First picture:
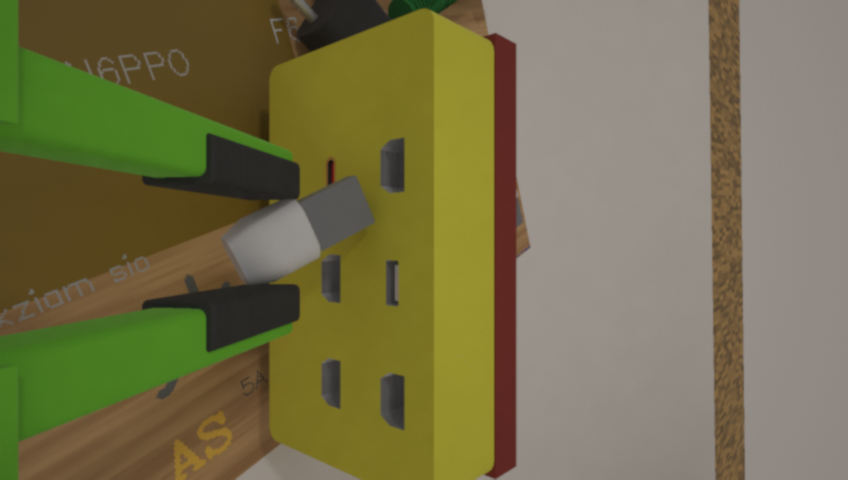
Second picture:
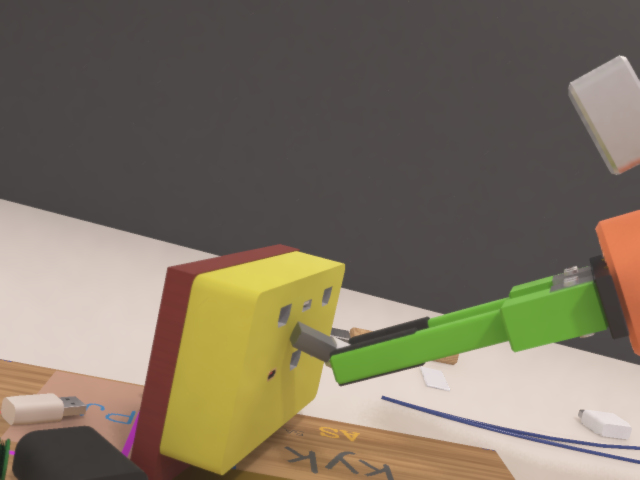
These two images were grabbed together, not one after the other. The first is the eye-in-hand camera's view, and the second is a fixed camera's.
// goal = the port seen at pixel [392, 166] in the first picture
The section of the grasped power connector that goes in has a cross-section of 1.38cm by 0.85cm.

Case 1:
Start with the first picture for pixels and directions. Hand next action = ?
Tilt the grasped power connector's back end 29.6° toward the top of the picture and 14.0° nearer to the camera, pivoting on its tip. Move the grasped power connector 0.98 cm toward the top of the picture and 0.73 cm nearer to the camera. Then push it straight in.
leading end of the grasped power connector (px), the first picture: (359, 198)
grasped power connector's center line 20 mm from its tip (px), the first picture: (295, 231)
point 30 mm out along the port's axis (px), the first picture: (298, 152)
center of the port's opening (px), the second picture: (284, 315)
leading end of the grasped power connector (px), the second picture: (295, 334)
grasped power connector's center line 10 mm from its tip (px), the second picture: (315, 343)
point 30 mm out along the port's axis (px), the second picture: (351, 334)
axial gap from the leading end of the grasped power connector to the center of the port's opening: 0.40 cm
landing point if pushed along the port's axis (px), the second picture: (286, 331)
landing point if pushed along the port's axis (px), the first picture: (370, 199)
